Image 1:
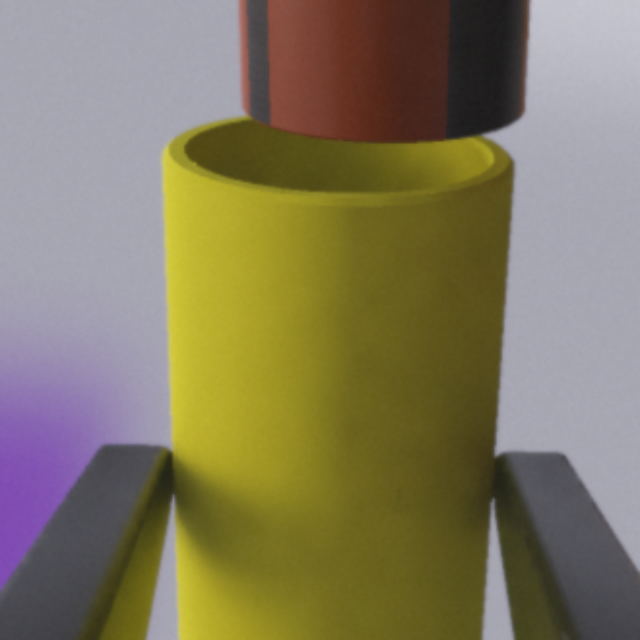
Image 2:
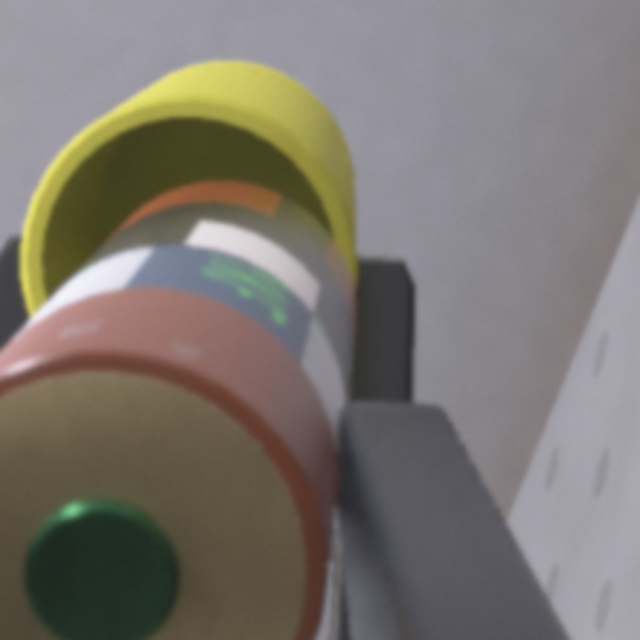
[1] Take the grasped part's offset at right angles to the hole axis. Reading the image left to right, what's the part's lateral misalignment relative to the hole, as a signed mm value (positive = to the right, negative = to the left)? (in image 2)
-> +2.6 mm

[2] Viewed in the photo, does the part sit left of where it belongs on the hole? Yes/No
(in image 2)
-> No

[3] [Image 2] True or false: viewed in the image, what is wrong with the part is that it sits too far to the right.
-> True

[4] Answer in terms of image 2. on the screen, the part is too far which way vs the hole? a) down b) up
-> a

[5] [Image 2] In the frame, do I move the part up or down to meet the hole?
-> up

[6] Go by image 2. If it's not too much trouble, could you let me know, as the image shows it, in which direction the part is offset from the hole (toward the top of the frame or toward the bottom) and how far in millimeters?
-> Toward the bottom of the frame, 2.9 mm
